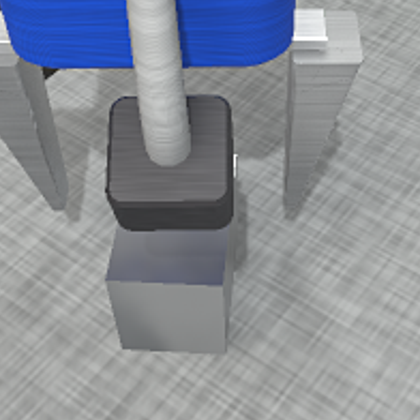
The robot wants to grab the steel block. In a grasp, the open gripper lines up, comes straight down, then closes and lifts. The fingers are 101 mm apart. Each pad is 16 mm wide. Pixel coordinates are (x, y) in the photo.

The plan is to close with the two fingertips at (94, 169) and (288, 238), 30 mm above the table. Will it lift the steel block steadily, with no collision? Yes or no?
No
